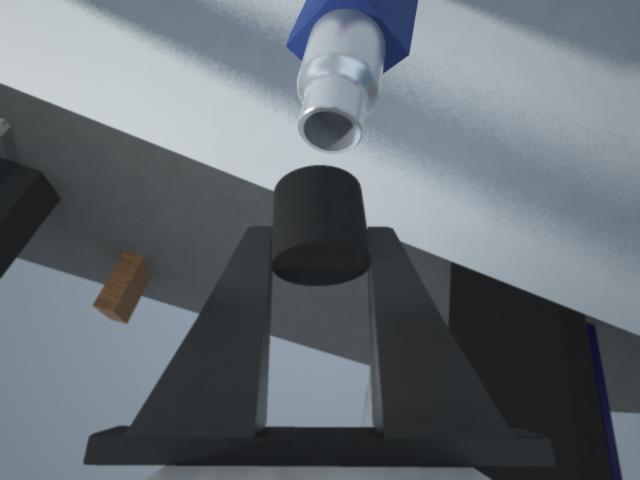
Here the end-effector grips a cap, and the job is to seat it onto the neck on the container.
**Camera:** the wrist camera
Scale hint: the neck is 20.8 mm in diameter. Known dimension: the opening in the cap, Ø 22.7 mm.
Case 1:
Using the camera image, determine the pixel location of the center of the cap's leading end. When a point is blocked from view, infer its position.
(317, 195)
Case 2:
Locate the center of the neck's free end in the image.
(329, 132)
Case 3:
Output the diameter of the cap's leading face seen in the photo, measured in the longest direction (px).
88 px
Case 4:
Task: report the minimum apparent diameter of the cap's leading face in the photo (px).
55 px
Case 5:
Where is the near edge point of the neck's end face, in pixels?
(334, 108)
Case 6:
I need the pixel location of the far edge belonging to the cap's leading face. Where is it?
(313, 219)
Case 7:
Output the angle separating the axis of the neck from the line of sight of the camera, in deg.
46°
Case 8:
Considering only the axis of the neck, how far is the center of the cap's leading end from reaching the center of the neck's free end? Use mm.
19.9 mm
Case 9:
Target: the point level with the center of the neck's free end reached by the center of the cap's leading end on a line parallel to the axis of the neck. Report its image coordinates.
(327, 146)
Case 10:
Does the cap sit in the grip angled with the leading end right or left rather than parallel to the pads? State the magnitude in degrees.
left, 3°
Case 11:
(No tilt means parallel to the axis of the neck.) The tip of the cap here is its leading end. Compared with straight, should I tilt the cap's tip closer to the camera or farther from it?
Closer to the camera.
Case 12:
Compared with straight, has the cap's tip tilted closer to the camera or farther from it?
Farther from the camera.
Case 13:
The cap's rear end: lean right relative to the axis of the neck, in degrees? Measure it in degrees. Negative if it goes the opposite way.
+11
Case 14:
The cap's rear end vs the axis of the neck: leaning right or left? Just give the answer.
right
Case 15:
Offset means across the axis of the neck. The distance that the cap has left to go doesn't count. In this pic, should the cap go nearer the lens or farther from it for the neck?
Nearer
